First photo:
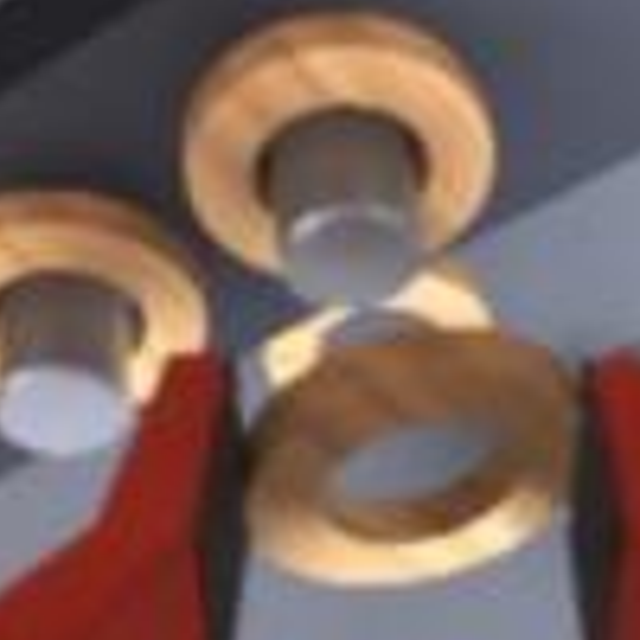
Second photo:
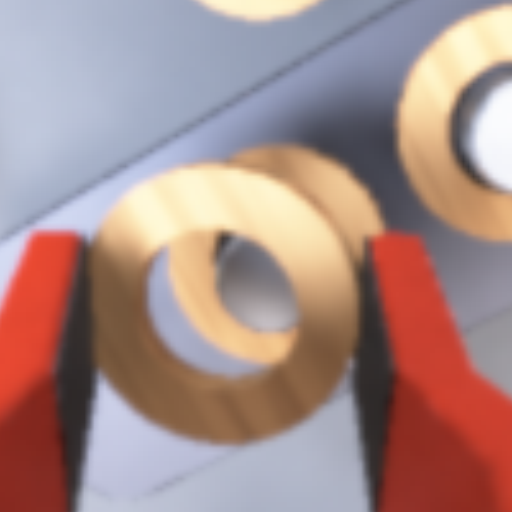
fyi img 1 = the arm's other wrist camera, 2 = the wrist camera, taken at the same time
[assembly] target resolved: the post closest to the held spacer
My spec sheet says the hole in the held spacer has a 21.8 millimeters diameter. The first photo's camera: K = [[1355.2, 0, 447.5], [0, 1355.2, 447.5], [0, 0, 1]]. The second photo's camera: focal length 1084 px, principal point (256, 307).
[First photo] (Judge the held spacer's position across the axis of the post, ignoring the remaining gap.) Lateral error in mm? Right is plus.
3.6 mm

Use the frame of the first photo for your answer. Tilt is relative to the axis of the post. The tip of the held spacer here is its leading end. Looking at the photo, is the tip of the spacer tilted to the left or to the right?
To the left.

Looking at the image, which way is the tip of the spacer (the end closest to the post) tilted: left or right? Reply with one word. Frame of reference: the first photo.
left

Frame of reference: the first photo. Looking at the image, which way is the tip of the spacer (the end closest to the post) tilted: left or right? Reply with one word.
left

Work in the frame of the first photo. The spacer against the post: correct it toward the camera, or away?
toward the camera
